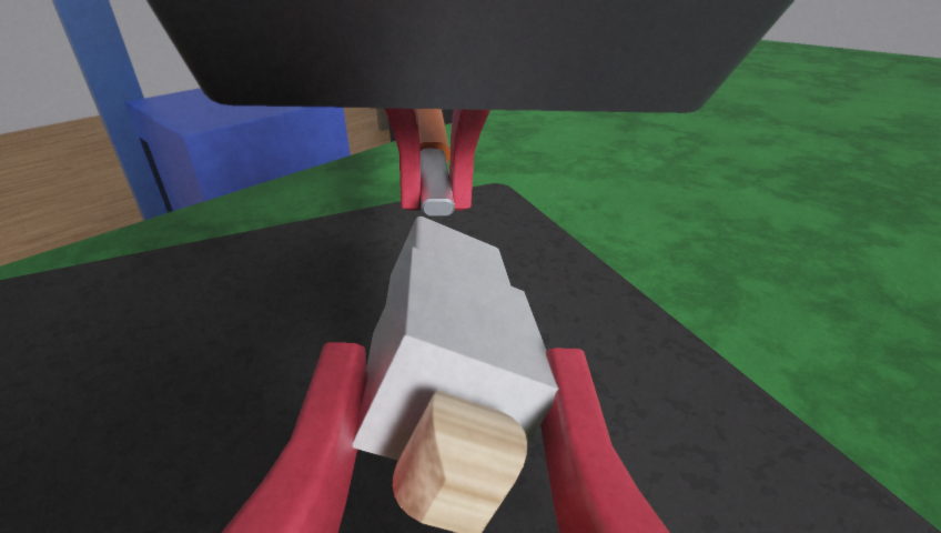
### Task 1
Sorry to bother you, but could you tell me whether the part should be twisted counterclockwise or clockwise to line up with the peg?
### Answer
Counterclockwise

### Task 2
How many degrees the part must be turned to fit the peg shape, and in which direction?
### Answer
23° counterclockwise

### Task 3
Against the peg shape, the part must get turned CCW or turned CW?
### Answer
CCW

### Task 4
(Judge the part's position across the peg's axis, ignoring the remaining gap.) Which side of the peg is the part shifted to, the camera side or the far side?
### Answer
The far side, 2.2 mm.

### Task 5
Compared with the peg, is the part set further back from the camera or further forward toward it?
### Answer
Further back

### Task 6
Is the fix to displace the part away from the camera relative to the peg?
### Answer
No

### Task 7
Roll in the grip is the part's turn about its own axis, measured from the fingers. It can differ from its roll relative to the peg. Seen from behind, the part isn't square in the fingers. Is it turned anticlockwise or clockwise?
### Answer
clockwise

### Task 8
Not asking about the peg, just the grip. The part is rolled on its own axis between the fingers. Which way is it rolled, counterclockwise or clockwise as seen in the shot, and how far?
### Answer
Clockwise, 23°

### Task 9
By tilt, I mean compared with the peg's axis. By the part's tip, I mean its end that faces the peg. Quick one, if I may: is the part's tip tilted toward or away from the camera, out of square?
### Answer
Away

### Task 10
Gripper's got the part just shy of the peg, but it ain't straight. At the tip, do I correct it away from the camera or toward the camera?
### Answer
Toward

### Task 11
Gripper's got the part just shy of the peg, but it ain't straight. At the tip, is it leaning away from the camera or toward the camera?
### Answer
Away
